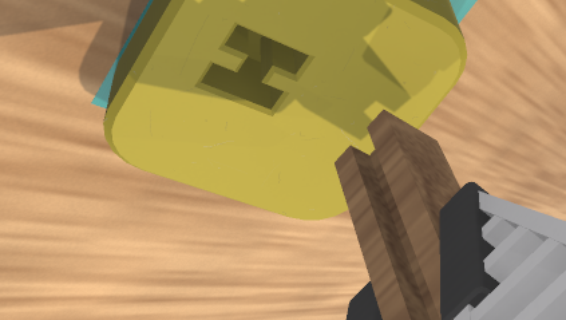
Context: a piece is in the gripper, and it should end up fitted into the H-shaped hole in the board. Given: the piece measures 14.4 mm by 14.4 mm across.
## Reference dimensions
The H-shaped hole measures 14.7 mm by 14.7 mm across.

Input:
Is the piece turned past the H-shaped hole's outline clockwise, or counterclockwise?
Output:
clockwise
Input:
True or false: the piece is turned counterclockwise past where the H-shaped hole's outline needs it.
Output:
False
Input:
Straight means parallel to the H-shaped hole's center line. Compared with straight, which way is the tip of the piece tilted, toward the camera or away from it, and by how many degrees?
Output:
Away from the camera, 3.0°
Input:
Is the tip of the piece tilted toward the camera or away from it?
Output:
away
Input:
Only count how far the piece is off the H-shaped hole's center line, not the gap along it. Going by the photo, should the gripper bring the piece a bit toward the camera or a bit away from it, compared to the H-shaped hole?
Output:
A bit toward the camera, 14.6 mm.
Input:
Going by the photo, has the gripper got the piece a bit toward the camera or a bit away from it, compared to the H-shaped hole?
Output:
A bit away from the camera, 14.6 mm.
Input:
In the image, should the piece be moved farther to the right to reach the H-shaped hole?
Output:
No
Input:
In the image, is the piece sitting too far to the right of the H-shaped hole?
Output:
Yes
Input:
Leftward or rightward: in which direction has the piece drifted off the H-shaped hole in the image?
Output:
Rightward
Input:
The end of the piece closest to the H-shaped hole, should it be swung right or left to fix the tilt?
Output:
It should be swung right.
